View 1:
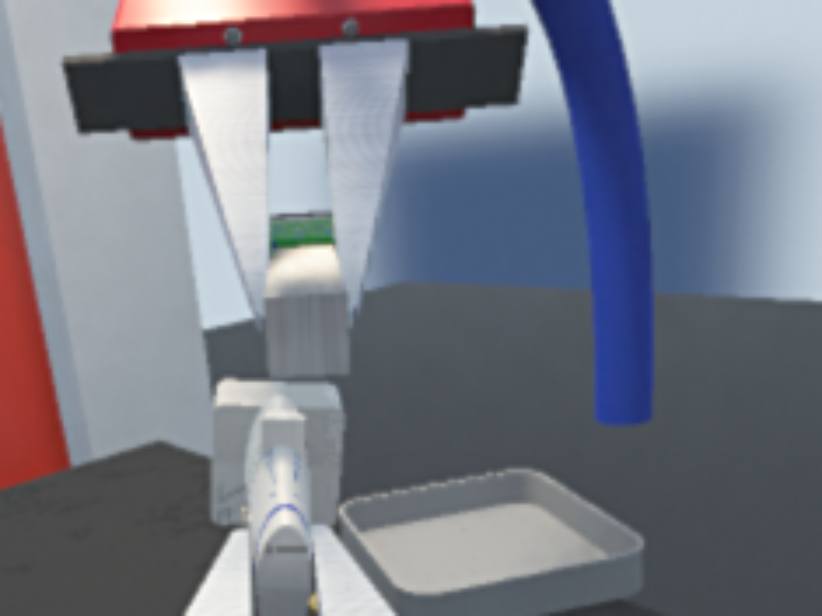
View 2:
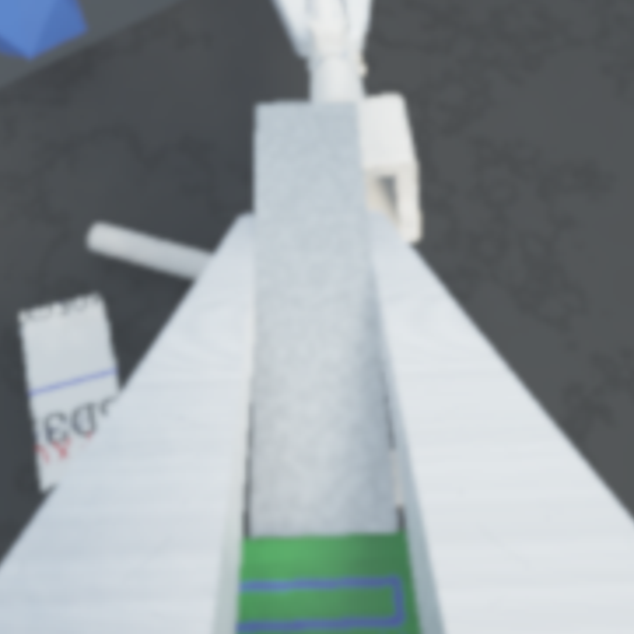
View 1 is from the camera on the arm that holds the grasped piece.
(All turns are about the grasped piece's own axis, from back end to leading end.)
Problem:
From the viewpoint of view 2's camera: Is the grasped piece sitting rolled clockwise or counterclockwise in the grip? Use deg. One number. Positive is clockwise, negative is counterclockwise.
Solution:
-6
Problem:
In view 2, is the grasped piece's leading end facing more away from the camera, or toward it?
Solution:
Toward
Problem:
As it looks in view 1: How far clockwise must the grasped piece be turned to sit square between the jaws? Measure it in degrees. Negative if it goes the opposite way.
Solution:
-6
